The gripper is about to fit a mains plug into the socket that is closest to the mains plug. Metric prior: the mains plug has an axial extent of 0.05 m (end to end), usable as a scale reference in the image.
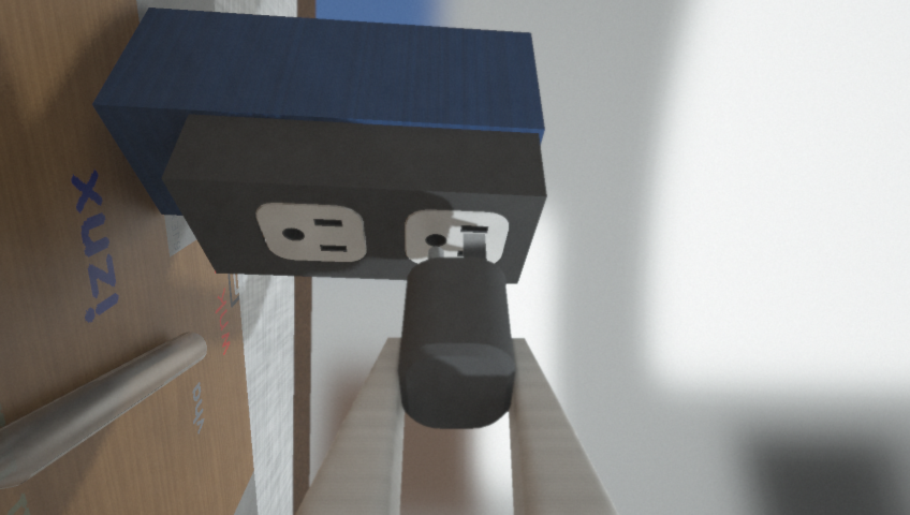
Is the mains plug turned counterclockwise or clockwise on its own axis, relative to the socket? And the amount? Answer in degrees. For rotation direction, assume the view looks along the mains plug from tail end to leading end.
Counterclockwise, 4°

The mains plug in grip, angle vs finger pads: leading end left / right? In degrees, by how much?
0°

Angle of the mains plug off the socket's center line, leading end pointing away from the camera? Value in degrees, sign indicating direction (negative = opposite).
14

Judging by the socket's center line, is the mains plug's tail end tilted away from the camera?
No

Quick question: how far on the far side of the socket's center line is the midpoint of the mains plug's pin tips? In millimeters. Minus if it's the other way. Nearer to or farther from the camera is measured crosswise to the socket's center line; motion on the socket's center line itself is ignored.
-1.6

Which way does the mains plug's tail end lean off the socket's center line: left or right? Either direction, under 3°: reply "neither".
neither

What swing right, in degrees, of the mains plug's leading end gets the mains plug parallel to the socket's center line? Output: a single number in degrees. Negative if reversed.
0
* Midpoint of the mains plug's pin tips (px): [455, 251]
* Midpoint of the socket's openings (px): [455, 241]
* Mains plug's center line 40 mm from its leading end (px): [456, 360]
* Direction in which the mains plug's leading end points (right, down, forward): [0.00, -0.67, 0.74]
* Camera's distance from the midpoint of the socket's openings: 15.6 cm
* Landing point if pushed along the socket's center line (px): [455, 238]
